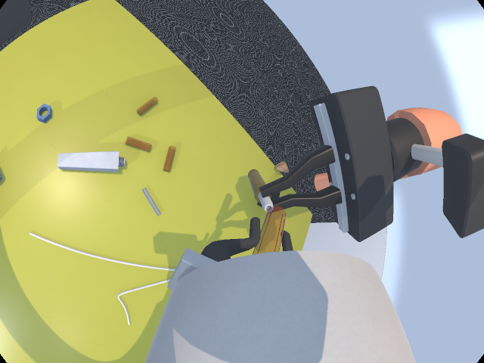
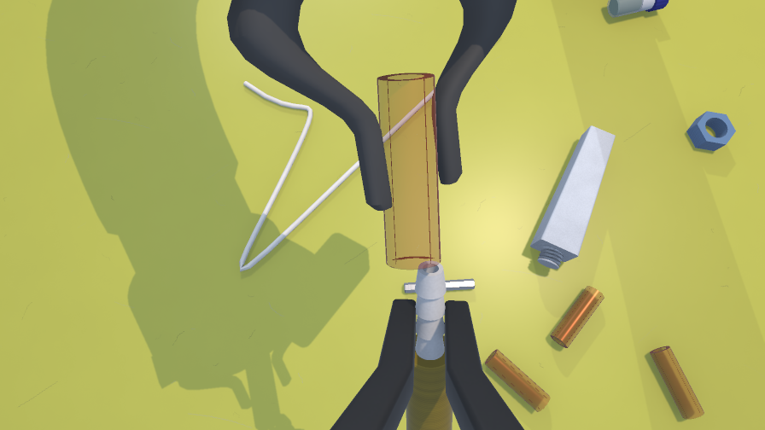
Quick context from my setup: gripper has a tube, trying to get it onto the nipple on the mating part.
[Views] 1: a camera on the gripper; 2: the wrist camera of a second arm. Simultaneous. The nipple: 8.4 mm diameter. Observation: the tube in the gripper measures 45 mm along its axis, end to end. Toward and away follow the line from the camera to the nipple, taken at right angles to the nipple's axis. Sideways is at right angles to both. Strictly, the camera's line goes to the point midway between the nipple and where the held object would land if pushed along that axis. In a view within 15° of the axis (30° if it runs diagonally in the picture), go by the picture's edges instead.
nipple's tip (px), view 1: (268, 208)
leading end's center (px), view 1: (276, 214)
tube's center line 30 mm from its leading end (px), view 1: (269, 241)
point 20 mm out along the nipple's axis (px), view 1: (274, 220)
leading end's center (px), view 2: (413, 262)
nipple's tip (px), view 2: (430, 268)
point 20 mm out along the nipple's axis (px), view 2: (431, 200)
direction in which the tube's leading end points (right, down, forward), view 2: [0.05, 0.99, 0.14]
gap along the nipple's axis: 0.44 cm
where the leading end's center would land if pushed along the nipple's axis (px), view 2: (413, 276)
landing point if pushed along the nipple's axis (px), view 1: (275, 211)
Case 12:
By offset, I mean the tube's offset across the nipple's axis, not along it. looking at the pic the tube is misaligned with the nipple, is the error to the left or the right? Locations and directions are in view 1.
to the right
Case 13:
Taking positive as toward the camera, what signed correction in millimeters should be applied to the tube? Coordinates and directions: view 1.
+4.7 mm
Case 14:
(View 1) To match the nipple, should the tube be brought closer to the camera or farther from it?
Closer
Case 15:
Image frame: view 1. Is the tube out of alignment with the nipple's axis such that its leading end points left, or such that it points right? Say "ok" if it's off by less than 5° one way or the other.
right
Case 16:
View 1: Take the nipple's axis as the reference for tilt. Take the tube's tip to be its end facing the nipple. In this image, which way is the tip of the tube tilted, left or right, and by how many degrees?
Right, 21.6 degrees
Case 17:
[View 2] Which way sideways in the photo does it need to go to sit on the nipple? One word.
right
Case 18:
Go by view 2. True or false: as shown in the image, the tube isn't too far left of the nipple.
False
